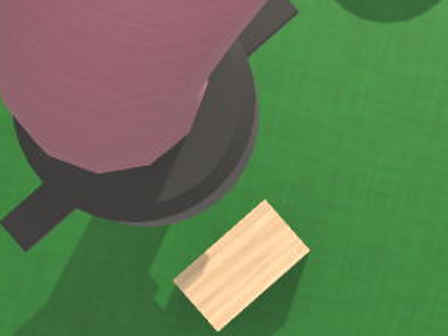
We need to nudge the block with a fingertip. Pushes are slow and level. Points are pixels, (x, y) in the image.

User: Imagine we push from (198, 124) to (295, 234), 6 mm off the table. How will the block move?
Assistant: It slides, and turns clockwise by about 45° (seen from above).
